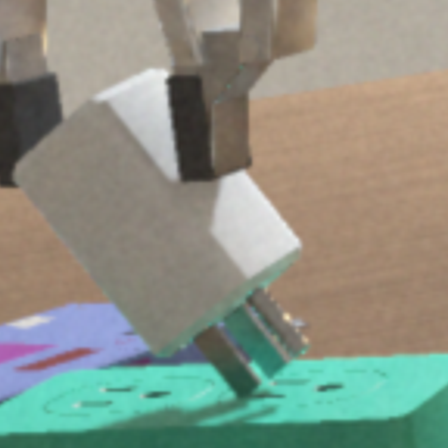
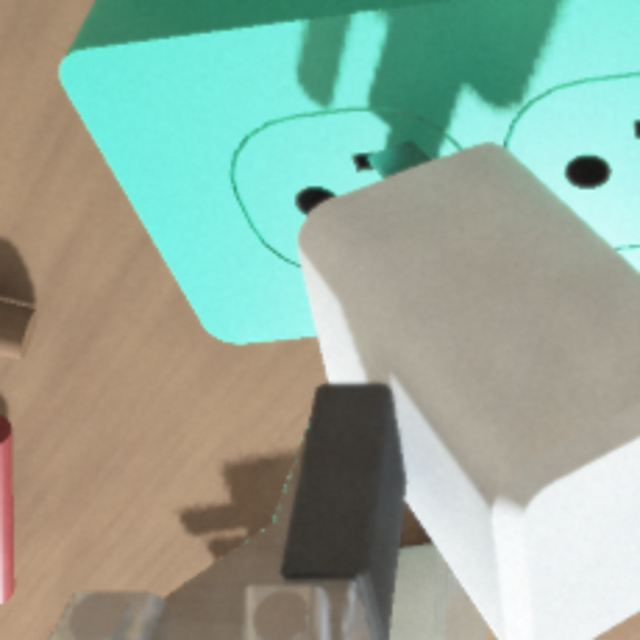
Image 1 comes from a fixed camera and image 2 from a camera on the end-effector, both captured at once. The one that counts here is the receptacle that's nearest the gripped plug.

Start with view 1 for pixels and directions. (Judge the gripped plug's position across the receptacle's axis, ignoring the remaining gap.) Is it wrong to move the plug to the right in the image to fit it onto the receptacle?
No
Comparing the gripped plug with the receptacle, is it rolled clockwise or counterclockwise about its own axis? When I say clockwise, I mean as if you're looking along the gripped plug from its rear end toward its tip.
clockwise
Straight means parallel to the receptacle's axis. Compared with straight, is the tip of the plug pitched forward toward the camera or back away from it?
The tip is pitched forward toward the camera.
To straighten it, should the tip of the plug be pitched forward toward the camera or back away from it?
The tip should be pitched back away from the camera.
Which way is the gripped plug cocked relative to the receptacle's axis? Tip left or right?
right
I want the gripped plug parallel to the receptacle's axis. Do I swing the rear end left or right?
right
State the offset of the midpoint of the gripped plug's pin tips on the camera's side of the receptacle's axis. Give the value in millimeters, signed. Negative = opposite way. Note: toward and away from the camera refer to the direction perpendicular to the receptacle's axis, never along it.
2.6
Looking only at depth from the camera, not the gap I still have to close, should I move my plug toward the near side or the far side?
Toward the far side.
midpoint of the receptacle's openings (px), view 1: x=302, y=388
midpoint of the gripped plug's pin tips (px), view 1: x=283, y=368
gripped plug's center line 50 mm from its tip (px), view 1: x=126, y=171
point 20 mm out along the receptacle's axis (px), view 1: x=289, y=291
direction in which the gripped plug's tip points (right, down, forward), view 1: [0.61, 0.78, 0.11]
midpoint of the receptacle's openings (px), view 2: x=358, y=198
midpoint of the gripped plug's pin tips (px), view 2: x=361, y=202
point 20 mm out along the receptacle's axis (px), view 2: x=338, y=306
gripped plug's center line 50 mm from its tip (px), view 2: x=562, y=442
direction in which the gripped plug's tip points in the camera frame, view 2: [-0.54, -0.53, 0.66]
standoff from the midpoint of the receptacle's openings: 5.1 mm
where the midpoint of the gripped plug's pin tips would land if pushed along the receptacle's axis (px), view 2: x=366, y=177
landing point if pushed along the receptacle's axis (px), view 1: x=286, y=393
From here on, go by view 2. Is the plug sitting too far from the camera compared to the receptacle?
No
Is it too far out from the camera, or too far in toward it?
Too far in toward the camera, 4.2 mm.
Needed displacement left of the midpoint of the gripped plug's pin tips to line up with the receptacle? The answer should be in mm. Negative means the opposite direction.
0.4
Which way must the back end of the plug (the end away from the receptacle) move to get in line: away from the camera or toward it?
Away from the camera
